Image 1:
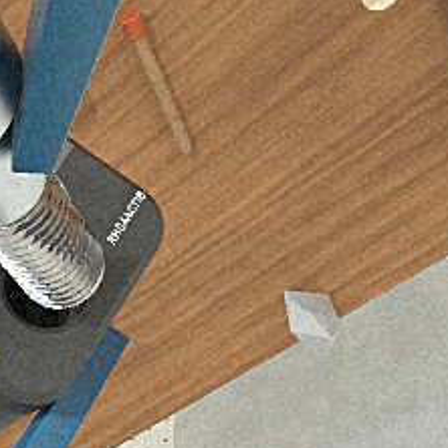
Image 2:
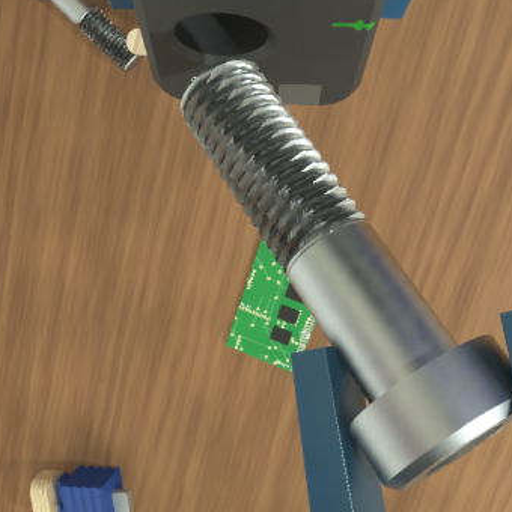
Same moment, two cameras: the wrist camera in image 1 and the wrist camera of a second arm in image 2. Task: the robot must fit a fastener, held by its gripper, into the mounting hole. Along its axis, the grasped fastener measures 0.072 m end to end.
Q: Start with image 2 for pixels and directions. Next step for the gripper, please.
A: Tilt the fastener's rear end 31 degrees left and 15 degrees away from the camera, pivoting on its tip. Then push it straight in.
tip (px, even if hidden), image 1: [63, 270]
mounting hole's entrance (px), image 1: [48, 284]
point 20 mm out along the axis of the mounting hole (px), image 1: [80, 253]
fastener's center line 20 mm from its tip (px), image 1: [29, 223]
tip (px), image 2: [218, 90]
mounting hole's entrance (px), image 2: [221, 41]
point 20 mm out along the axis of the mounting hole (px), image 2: [216, 147]
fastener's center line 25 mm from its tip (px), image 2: [293, 198]
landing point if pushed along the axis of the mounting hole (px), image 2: [220, 41]
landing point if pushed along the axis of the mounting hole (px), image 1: [49, 283]
